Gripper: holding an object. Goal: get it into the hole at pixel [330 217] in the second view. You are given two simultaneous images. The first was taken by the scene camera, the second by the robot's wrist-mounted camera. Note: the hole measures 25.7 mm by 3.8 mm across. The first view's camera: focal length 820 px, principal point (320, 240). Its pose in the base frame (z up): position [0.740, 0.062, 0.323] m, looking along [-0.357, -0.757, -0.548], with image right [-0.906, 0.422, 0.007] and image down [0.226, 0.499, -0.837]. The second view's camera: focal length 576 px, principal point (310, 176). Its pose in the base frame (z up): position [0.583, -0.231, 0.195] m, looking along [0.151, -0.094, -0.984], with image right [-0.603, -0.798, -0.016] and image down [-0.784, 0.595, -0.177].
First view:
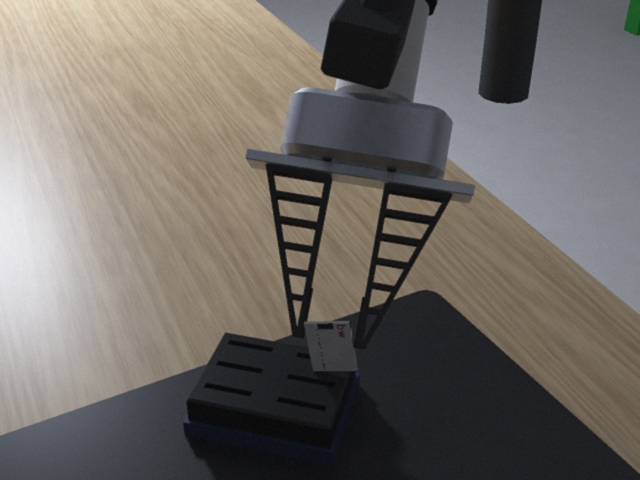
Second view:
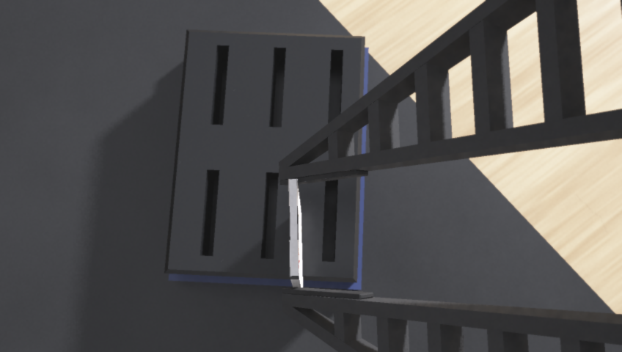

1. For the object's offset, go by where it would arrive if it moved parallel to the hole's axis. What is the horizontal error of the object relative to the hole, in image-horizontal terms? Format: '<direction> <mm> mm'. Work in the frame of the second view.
left 9.3 mm
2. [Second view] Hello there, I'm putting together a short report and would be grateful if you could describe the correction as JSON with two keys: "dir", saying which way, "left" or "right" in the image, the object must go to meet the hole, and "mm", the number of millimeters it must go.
{"dir": "right", "mm": 9.3}
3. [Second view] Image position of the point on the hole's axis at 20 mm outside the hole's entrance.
(331, 209)
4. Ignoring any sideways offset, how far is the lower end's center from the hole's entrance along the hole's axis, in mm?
2.0 mm
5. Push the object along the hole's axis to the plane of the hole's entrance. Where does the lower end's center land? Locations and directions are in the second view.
(298, 253)
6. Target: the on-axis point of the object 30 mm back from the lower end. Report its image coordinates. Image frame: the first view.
(327, 325)
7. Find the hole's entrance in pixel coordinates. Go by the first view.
(319, 358)
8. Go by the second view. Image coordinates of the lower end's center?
(298, 253)
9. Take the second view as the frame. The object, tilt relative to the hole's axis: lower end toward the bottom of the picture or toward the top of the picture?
Down
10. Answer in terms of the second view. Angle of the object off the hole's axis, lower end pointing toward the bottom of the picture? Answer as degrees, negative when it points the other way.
9
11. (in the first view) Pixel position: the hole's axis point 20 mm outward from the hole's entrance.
(319, 330)
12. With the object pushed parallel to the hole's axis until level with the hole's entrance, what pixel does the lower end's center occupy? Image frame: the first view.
(335, 372)
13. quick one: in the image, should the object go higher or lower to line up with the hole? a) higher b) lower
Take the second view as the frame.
a
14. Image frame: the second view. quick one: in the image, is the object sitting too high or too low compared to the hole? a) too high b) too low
b
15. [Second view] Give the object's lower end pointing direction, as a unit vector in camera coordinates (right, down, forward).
[0.01, 0.33, 0.94]
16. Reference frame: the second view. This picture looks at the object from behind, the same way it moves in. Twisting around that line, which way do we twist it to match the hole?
Clockwise.
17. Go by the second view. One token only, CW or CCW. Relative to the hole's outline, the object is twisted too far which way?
CCW
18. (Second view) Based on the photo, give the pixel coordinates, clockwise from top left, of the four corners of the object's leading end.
(293, 213), (301, 213), (302, 295), (295, 295)
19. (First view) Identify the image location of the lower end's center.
(335, 370)
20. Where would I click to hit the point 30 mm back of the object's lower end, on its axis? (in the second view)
(294, 228)
